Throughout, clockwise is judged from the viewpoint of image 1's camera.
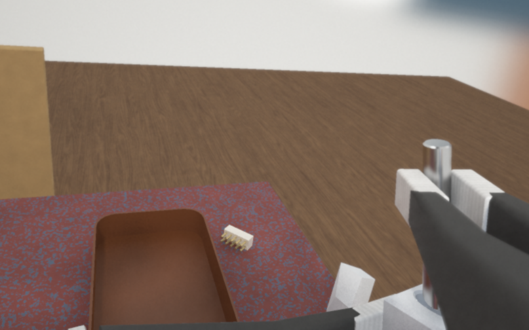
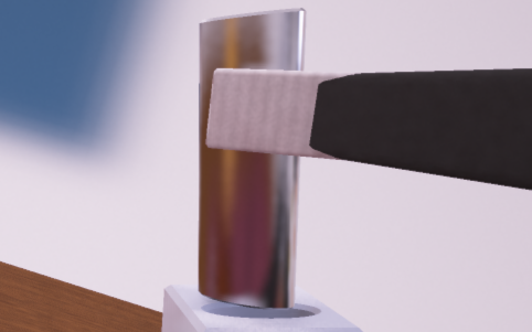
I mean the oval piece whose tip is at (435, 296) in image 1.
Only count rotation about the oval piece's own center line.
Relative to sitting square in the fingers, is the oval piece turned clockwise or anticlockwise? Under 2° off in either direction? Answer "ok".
clockwise

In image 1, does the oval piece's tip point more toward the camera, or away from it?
away
